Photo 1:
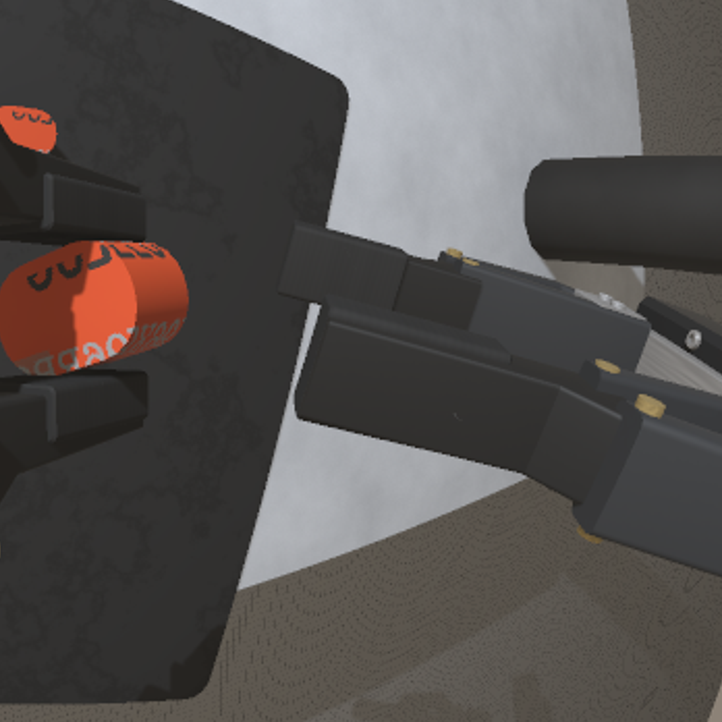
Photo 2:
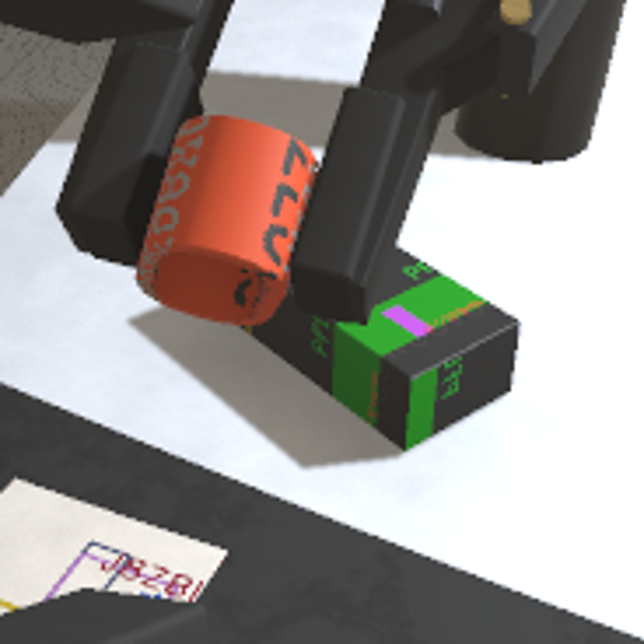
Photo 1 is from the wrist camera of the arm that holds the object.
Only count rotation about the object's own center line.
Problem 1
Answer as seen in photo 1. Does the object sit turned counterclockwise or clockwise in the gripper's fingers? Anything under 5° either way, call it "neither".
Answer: Counterclockwise
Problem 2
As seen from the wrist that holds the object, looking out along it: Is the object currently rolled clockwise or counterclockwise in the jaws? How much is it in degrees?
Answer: Counterclockwise, 17°
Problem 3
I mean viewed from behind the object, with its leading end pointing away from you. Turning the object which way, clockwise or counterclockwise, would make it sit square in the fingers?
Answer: Clockwise
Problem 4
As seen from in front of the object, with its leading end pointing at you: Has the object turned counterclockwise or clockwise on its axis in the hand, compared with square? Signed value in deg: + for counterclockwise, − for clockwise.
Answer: -17
